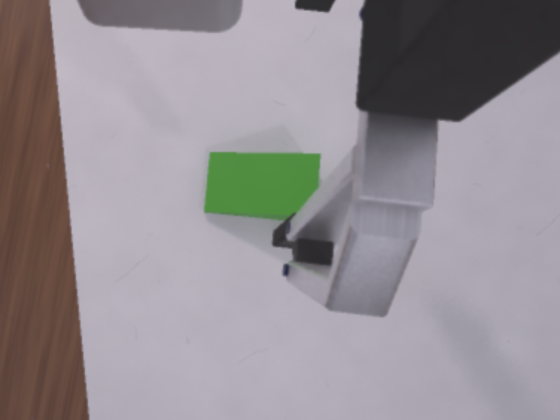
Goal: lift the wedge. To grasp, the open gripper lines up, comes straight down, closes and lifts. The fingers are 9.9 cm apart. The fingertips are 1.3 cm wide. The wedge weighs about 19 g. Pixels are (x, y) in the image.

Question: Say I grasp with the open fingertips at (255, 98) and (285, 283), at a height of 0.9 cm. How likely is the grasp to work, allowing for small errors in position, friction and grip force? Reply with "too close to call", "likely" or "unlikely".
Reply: too close to call
